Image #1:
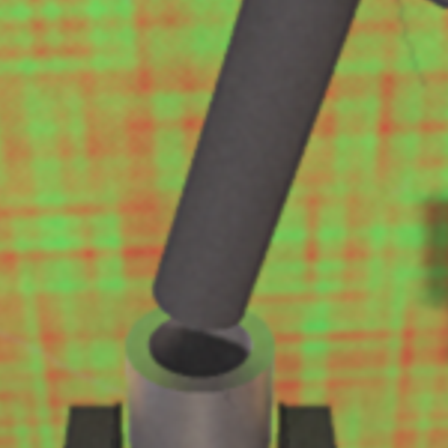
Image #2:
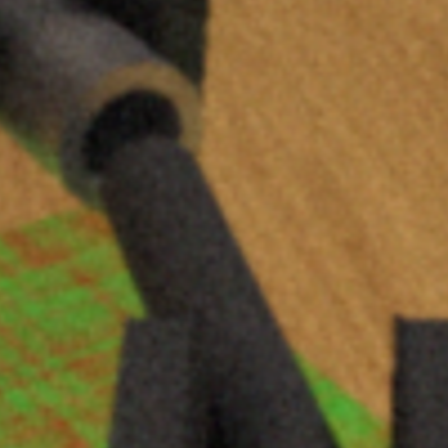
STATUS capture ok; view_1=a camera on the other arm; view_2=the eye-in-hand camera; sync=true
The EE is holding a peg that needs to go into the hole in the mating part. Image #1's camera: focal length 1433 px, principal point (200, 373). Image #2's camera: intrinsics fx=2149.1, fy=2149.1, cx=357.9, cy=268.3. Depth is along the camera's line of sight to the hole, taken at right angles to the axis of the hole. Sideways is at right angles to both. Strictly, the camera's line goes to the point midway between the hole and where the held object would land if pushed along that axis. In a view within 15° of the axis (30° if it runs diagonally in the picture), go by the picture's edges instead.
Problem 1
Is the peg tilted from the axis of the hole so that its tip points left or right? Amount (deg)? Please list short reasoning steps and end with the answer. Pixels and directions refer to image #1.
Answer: Tip at (198, 299)
30 mm back along its center line: (280, 61)
If it were straight, that would be at (198, 52)
The difference has a component of 81.9 px right
At about 10.22 px/mm, that's 81.9 / 10.22 = 8.0 mm
Its rear end leans asin(8.0 / 30) = 15° that way, so its tip points left
Answer: left, 15°
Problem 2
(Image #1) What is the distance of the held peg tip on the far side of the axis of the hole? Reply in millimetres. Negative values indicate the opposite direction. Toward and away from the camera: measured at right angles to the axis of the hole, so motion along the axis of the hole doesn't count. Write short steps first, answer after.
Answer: Image #1: tip at (198, 299), hole at (200, 344)
Image #2: tip at (150, 185), hole at (132, 140)
Let g be the gap along the axis, d the offset away from image #1's camera, and s the offset to the right in image #1
s ≈ -0.2 mm
In image #1 it looks 5.0 mm out along the axis: 0.78 g + 0.62 d = 5.0
In image #2 it looks 2.3 mm across the axis (down is positive): 0.67 d + 0.75 s = 2.3
Solving: g = 3.5 mm, d = 3.7 mm
Answer: 3.7
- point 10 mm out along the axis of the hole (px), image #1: (200, 270)
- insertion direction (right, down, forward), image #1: [0.00, 0.77, 0.64]
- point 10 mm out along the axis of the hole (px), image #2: (178, 178)
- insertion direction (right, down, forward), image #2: [-0.53, -0.42, 0.74]
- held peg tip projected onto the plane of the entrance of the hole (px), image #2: (135, 172)
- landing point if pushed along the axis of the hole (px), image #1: (198, 323)
